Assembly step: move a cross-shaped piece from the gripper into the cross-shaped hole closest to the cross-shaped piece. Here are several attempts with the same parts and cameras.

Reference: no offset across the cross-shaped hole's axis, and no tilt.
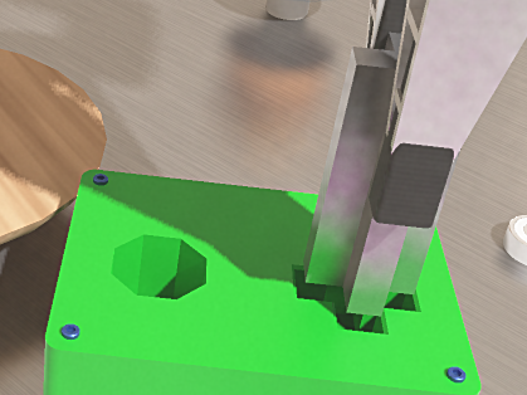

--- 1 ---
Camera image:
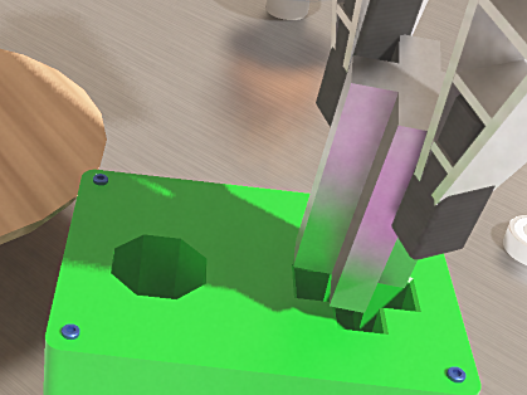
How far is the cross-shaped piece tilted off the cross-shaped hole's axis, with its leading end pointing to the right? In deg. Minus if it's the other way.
-4
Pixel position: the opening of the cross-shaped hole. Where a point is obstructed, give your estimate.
(355, 287)
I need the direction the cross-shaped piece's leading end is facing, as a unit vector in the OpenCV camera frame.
[-0.09, 0.66, 0.74]

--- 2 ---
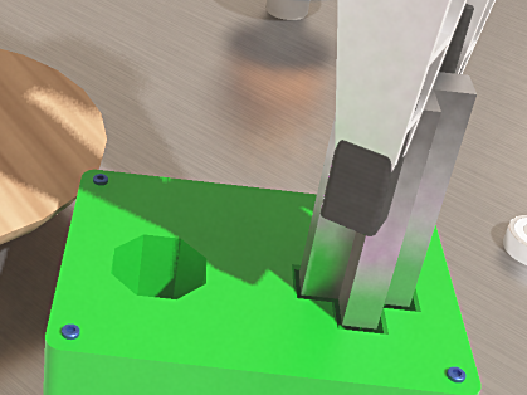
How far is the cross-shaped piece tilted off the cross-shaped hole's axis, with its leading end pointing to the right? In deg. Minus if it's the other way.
0
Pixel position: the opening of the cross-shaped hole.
(355, 287)
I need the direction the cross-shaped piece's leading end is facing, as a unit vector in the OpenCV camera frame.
[-0.10, 0.82, 0.56]

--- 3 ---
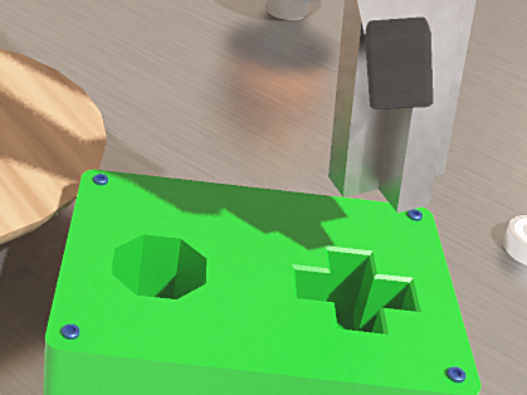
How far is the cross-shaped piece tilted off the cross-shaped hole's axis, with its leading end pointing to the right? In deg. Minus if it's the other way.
+6
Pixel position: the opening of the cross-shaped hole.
(355, 287)
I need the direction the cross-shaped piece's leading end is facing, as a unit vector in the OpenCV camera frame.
[0.03, 0.79, 0.61]

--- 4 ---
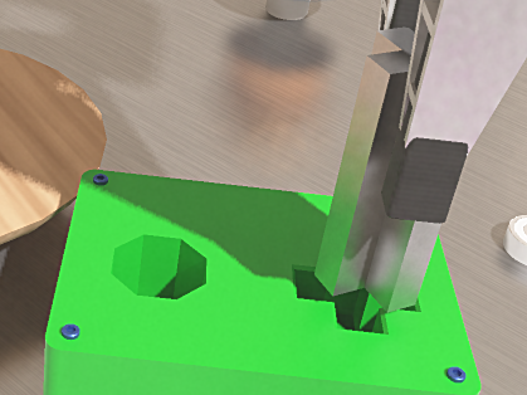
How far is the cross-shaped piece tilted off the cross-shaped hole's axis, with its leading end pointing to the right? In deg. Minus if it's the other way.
0
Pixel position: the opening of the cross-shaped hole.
(355, 287)
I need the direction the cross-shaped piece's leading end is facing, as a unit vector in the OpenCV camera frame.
[-0.10, 0.82, 0.56]

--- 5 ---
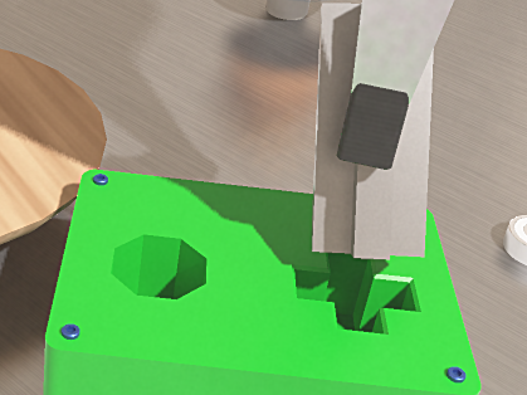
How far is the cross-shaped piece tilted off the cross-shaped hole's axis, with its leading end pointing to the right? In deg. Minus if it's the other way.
+13
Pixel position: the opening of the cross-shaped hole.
(355, 287)
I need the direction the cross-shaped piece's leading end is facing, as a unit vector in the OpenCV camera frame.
[-0.04, 1.00, 0.02]

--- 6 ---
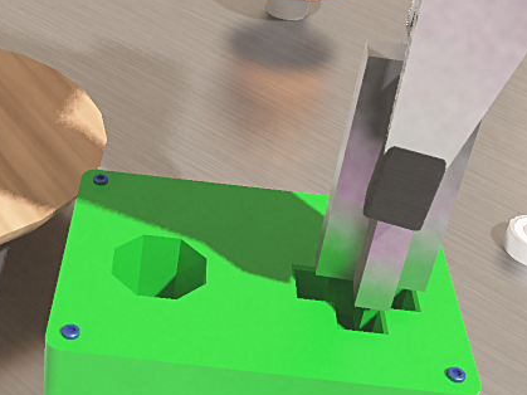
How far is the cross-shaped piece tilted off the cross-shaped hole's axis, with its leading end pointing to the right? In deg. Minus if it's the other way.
0
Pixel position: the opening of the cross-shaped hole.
(355, 287)
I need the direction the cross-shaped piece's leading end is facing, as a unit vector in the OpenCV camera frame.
[-0.10, 0.82, 0.56]

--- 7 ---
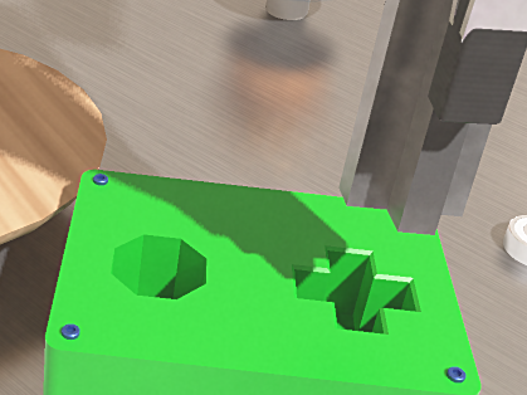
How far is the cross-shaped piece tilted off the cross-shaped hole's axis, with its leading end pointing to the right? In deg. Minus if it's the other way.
0
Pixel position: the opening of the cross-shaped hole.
(355, 287)
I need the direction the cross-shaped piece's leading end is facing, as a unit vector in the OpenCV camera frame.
[-0.13, 0.88, 0.46]
